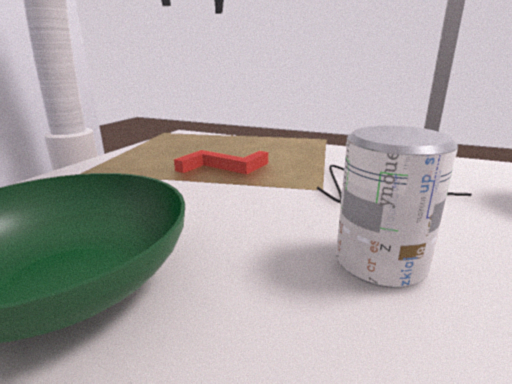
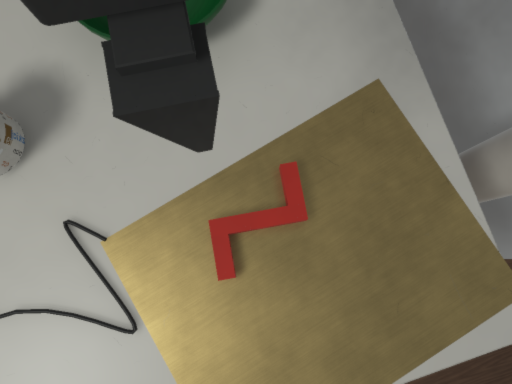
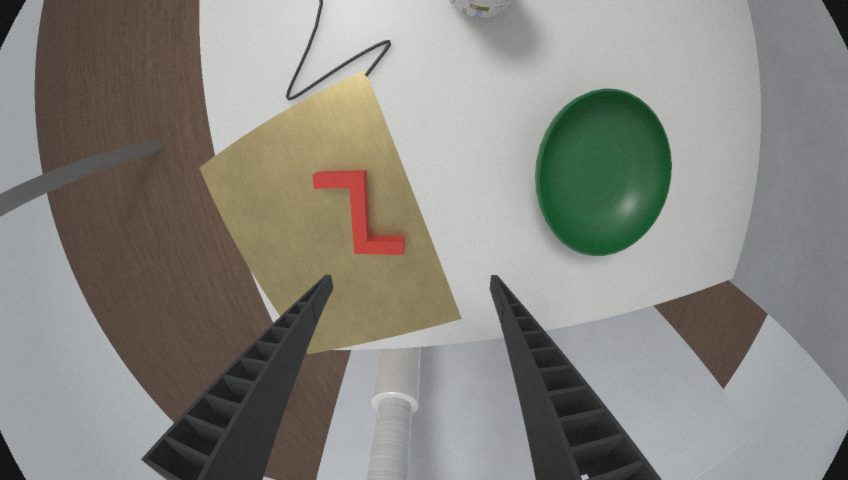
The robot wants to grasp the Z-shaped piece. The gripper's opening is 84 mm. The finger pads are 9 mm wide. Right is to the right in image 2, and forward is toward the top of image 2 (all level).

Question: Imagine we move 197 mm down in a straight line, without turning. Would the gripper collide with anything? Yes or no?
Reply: No
